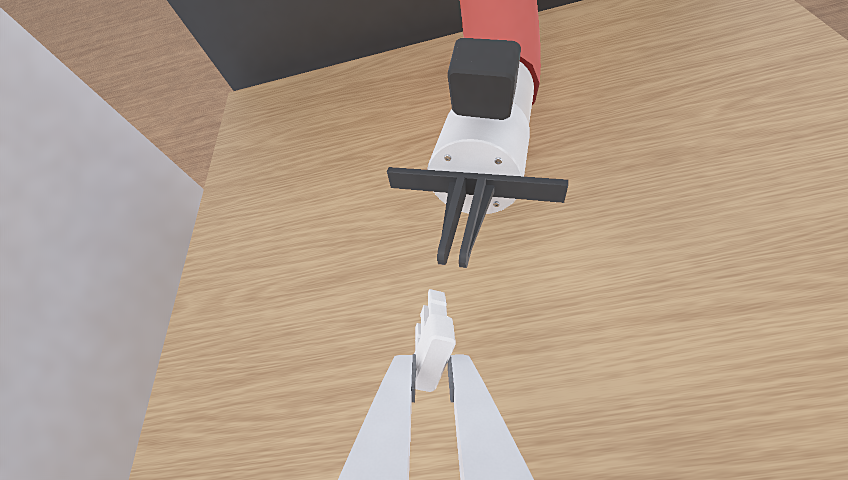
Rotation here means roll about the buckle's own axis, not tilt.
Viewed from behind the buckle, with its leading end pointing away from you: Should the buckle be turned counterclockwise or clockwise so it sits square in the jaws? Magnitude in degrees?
Counterclockwise, 17 degrees
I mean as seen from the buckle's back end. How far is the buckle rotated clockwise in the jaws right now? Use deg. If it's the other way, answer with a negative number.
17
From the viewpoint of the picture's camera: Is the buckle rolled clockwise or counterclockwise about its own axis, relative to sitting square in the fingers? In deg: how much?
Clockwise, 17 degrees
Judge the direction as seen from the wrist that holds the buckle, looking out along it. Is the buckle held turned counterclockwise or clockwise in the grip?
Clockwise
